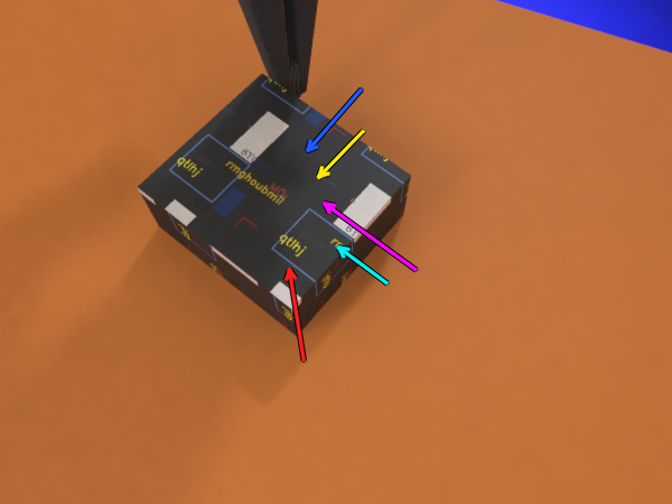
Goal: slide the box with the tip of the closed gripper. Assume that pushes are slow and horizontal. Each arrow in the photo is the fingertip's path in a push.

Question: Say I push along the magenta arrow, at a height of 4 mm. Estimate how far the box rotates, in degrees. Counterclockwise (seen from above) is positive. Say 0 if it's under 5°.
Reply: 13
